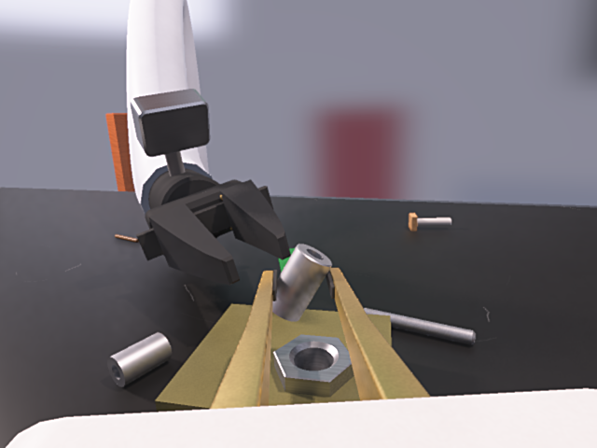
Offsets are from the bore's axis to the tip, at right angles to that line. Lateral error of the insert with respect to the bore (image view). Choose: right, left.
Left
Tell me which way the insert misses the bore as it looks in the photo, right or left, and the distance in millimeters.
Left, 12.5 millimeters
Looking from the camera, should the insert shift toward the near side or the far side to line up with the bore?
Near side
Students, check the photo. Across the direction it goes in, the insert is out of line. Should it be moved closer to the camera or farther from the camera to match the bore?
Closer
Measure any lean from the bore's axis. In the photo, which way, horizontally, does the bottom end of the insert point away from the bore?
Left
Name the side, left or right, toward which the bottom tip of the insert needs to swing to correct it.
right
